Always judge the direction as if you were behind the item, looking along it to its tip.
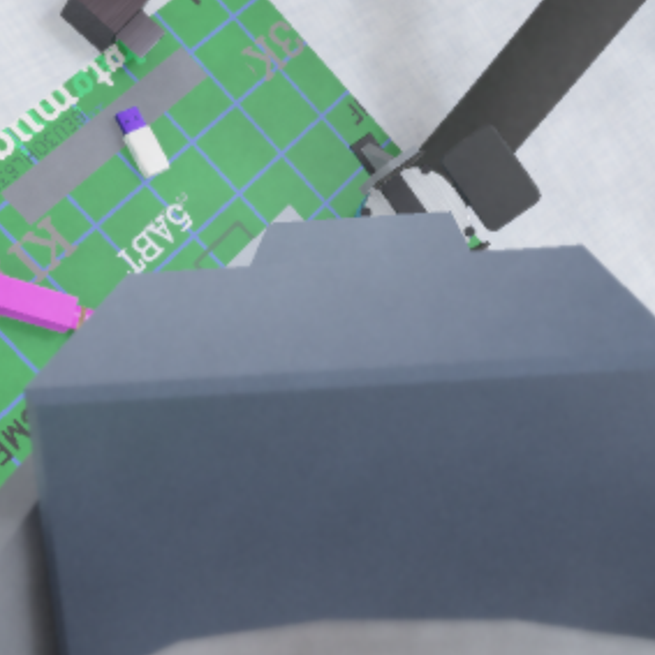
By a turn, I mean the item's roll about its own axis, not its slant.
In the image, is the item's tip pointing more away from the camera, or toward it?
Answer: away

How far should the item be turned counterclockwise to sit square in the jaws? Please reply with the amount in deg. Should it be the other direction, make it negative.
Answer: -4.1

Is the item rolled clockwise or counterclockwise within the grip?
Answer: counterclockwise
